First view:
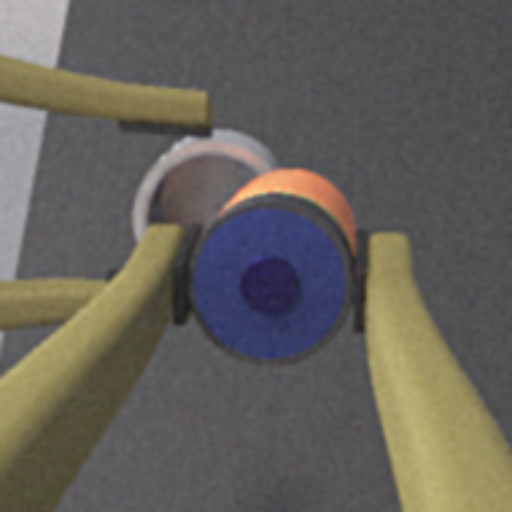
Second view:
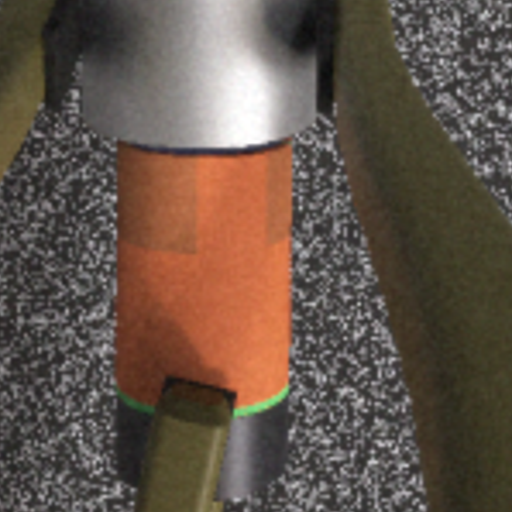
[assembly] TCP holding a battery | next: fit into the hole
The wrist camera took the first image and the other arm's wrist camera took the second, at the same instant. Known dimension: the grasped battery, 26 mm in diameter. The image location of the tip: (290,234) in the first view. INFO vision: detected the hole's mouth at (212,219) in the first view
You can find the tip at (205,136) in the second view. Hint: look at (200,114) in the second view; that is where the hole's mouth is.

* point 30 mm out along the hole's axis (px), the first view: (202,244)
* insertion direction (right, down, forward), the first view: [-0.07, -0.11, 0.99]
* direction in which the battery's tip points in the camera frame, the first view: [0.01, -0.10, 0.99]
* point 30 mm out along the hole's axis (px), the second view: (199,323)
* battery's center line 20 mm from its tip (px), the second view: (203,269)
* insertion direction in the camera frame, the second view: [0.01, -0.99, -0.15]
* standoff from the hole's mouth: 7.8 mm
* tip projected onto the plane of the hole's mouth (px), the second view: (205,85)
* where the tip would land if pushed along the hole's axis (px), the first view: (289,228)
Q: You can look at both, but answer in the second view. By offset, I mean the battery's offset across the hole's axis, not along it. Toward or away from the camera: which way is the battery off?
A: Away from the camera
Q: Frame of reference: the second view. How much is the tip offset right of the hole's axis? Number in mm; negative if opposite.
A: 0.7
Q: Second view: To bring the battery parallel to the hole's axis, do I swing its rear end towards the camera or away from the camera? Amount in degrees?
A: 5° away
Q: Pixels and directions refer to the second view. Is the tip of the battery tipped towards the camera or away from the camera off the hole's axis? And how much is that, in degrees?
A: 5° away
